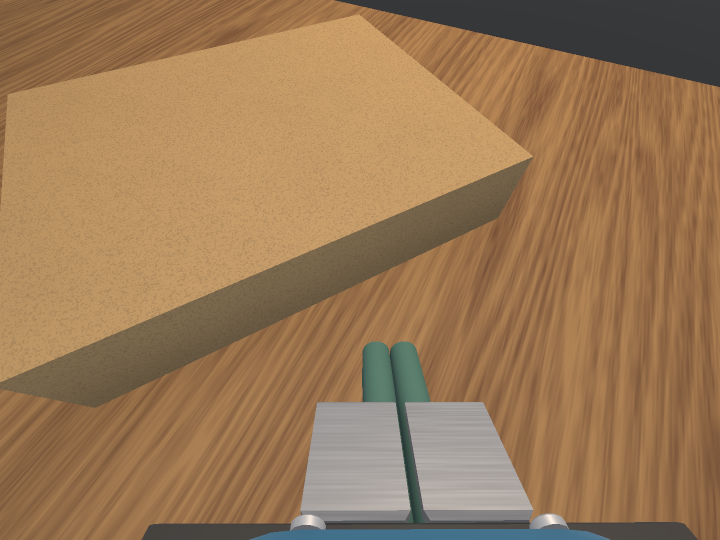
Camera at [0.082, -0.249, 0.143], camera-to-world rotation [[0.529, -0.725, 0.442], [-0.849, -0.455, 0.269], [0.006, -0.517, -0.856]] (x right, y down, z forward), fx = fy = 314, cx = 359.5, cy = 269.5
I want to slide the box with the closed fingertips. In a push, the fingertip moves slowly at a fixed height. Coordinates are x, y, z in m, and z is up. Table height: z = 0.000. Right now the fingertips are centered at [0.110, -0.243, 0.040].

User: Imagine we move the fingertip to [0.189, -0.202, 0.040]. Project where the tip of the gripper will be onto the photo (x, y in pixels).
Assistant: [393, 174]

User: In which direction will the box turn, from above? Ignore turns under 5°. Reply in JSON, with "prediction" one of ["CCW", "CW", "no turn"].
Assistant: {"prediction": "CCW"}

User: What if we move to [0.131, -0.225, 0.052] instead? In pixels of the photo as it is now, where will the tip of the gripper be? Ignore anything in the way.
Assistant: [375, 271]

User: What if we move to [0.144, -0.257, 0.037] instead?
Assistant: [465, 306]

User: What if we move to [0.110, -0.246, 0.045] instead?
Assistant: [397, 365]

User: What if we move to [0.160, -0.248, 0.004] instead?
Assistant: [441, 301]
